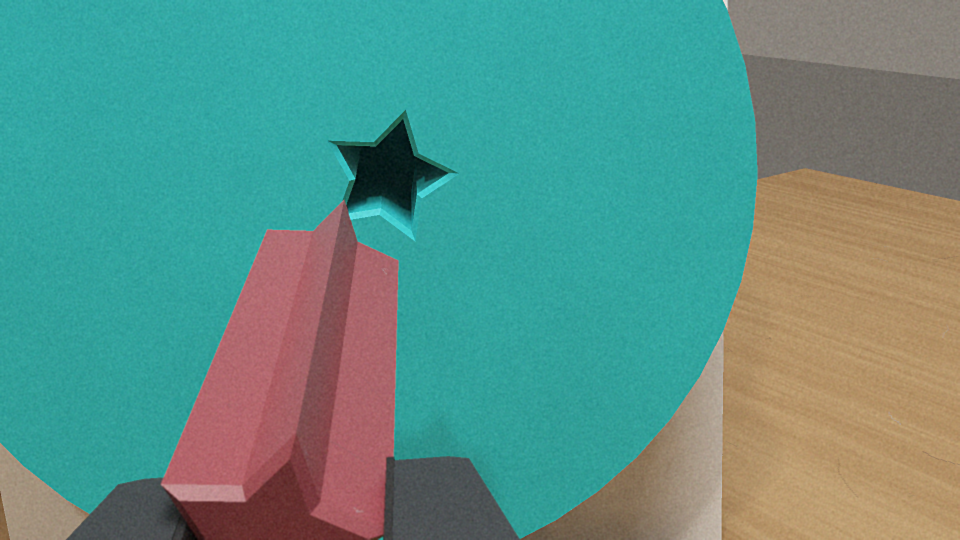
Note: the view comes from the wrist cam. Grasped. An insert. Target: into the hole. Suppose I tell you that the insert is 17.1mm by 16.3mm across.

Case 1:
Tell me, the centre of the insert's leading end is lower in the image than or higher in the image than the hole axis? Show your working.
Tip at (328, 263), hole at (388, 178)
Gap along the axis ≈ 33.4 mm
Pushed straight in, it lands at (342, 199)
Its miss has a component of 20.6 px down in the image
Scale that way ≈ 6.24 px/mm
Offset = 20.6 / 6.24 = 3.3 mm
Answer: Lower
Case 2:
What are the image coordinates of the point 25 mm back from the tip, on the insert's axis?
(314, 331)
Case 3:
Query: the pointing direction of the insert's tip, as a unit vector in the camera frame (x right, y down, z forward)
[-0.06, -0.31, 0.95]
